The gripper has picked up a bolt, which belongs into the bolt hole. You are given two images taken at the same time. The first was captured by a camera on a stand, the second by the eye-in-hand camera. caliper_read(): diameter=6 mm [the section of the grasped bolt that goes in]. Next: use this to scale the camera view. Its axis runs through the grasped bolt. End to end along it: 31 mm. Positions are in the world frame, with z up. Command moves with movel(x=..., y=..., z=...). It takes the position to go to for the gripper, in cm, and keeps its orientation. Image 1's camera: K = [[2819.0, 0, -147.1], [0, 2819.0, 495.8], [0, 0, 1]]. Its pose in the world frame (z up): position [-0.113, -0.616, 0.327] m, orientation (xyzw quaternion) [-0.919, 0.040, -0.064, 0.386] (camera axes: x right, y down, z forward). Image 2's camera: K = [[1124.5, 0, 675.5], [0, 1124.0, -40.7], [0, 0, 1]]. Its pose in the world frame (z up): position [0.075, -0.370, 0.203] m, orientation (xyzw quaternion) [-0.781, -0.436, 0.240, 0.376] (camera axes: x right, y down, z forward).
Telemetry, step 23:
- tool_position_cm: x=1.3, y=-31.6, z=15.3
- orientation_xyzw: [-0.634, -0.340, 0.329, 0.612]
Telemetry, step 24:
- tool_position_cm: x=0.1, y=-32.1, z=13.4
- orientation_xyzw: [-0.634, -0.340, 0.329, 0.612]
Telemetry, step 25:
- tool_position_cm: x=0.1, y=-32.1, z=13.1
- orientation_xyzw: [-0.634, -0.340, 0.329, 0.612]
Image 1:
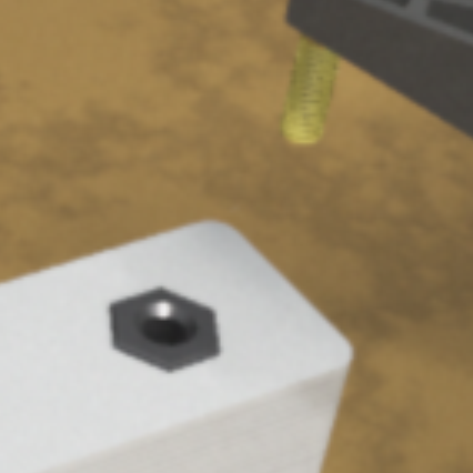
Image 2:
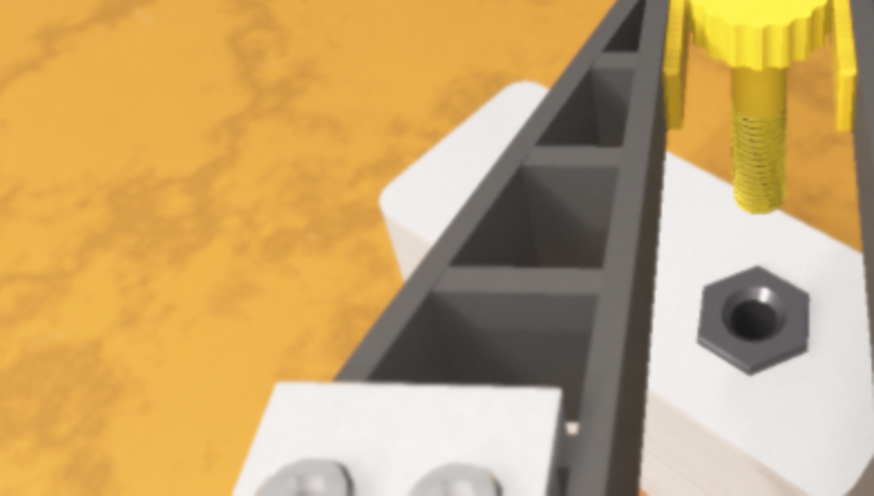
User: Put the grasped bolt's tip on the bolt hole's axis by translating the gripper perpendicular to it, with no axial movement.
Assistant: movel(x=-1.0, y=-31.5, z=13.1)
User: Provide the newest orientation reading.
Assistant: [-0.634, -0.340, 0.329, 0.612]
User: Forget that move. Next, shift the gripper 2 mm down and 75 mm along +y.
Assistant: movel(x=0.1, y=-24.6, z=12.9)
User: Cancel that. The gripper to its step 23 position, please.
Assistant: movel(x=1.3, y=-31.6, z=15.3)
